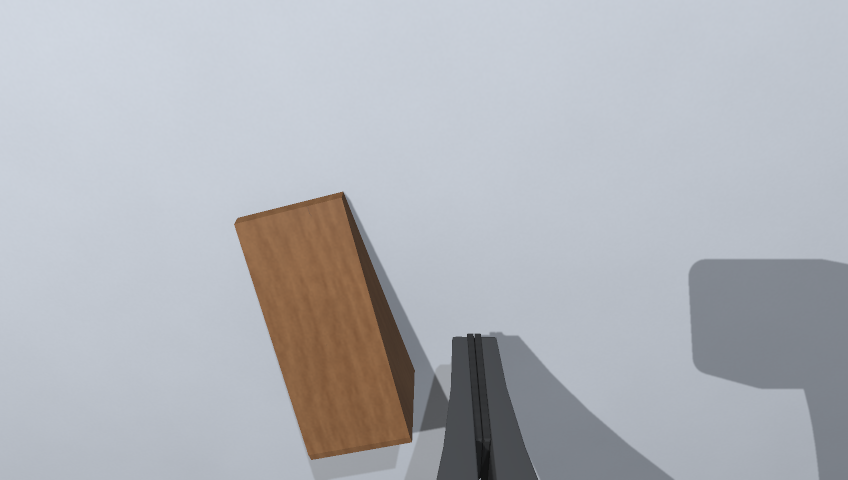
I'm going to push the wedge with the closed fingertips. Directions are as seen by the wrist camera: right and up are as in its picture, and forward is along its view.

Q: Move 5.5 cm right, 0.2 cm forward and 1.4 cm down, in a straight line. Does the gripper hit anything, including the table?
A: No.

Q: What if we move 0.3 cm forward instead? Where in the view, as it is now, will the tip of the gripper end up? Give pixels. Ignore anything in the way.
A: (471, 351)
